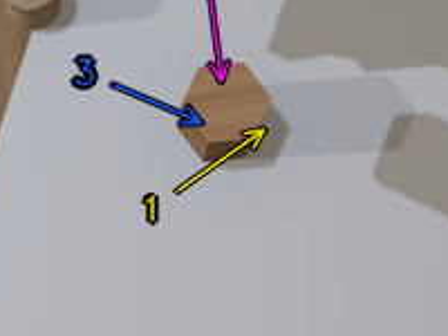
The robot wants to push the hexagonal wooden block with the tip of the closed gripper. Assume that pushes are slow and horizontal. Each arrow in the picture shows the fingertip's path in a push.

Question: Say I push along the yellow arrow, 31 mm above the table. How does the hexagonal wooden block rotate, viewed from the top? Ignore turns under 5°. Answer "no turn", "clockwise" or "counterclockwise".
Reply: counterclockwise
